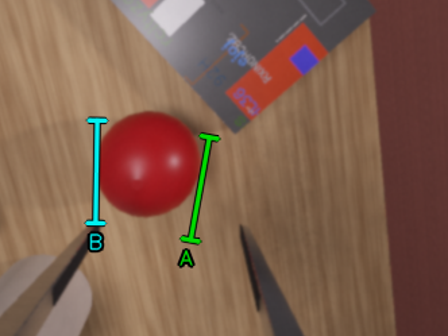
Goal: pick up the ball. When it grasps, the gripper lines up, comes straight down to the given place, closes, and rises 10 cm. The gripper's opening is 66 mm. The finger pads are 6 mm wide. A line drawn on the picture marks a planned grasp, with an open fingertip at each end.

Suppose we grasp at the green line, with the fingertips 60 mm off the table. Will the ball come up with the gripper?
No
